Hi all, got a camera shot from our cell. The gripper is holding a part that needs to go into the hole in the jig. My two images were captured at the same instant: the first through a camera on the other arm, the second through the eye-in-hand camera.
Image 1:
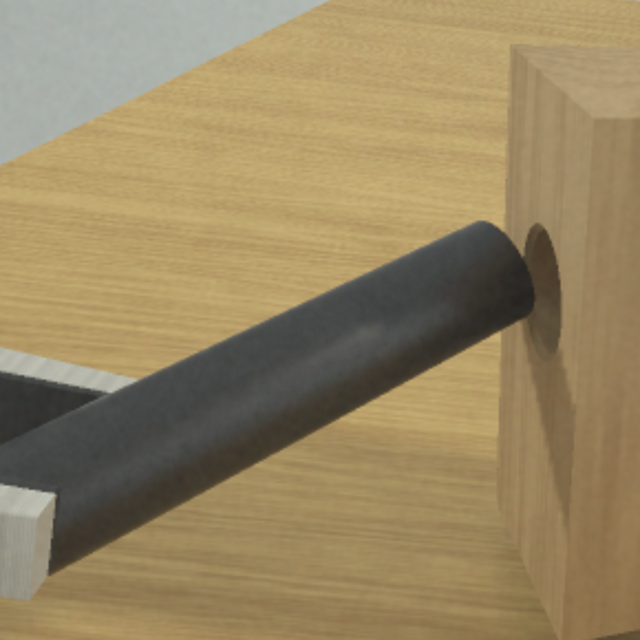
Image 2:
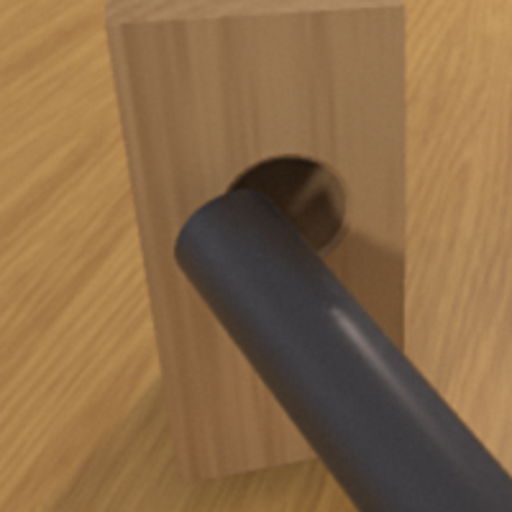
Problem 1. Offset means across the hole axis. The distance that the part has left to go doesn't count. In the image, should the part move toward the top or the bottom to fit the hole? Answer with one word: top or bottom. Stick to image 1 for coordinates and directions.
bottom

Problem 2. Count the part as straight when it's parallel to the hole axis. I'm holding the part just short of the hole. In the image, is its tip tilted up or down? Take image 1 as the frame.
Up

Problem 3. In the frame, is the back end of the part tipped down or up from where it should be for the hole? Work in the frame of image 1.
down

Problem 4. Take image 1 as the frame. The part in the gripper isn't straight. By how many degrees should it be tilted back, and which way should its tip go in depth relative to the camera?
15°, tip toward the camera

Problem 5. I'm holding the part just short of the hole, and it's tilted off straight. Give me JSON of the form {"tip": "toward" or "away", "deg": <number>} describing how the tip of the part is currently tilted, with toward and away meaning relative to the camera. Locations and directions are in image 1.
{"tip": "away", "deg": 15}

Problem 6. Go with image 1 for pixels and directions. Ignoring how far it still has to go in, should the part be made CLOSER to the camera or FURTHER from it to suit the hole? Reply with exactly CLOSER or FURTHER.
CLOSER

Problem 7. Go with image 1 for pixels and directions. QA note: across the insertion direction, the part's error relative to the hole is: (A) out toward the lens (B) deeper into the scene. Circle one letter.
B
